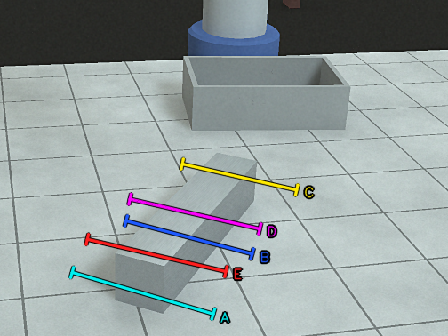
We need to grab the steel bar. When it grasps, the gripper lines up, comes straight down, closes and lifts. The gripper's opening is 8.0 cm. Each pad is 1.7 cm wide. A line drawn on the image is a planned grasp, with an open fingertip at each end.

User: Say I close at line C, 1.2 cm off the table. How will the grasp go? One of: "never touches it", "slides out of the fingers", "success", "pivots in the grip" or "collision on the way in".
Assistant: pivots in the grip
